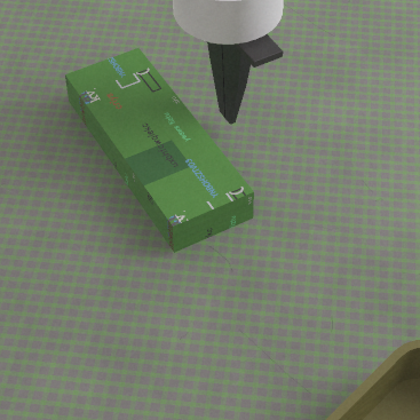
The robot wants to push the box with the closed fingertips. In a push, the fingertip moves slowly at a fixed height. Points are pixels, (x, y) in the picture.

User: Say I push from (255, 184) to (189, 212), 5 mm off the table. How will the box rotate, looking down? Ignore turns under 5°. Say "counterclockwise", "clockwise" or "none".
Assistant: clockwise

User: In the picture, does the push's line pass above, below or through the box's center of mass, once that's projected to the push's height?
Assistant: Below it

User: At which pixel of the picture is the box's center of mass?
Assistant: (155, 143)
